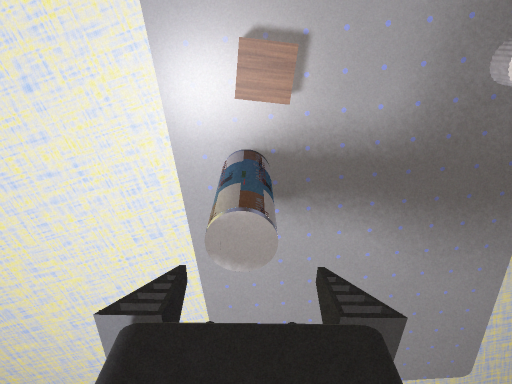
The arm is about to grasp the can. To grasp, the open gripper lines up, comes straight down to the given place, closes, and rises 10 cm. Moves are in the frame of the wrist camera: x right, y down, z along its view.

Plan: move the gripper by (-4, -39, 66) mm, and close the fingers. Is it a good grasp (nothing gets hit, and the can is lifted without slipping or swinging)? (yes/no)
yes

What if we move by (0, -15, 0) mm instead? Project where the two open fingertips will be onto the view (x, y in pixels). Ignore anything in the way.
(186, 247) and (316, 249)

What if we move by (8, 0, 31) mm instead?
(208, 261) and (319, 262)

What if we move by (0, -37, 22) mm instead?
(194, 209) and (309, 210)

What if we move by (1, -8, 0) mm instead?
(189, 259) and (318, 261)

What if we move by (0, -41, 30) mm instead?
(196, 202) and (307, 204)

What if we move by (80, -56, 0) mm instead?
(322, 177) and (451, 179)

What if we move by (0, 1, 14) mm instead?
(191, 269) and (312, 270)

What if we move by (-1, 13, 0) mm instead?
(185, 295) and (315, 296)
